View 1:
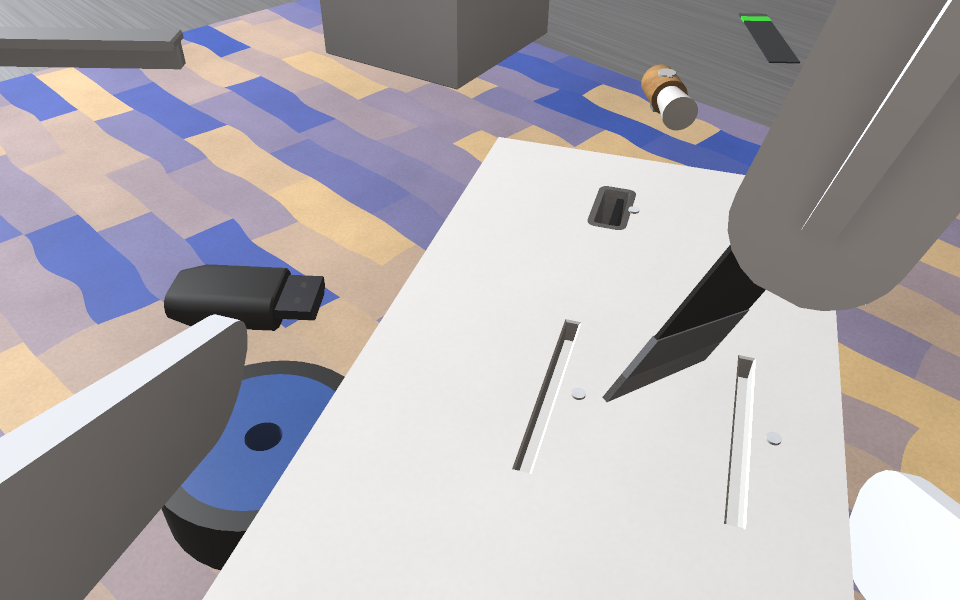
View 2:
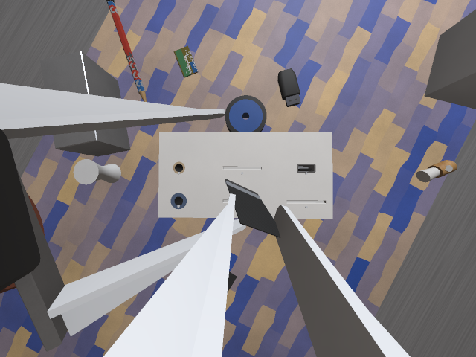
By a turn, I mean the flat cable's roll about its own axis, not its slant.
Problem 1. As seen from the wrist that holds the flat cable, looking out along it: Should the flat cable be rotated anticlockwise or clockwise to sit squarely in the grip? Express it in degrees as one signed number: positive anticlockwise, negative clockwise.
18.2
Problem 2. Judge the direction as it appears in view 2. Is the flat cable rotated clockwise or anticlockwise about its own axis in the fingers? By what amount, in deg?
18.2° clockwise
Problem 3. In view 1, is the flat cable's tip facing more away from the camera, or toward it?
away
